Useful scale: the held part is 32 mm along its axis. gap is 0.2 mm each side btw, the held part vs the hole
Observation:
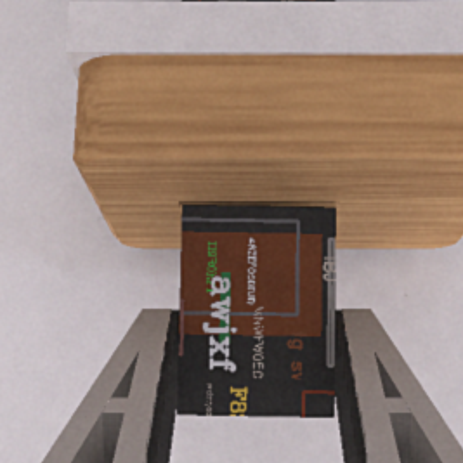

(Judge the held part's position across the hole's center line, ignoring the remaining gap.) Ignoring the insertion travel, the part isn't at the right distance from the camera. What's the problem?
It's too close to the camera.

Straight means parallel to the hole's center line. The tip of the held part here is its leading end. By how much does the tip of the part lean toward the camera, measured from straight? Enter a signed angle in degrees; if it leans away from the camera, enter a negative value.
15°

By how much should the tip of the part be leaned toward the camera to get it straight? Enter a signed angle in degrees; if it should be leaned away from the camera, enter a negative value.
-15°

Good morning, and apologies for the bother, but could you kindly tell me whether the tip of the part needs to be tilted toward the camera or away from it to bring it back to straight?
Away
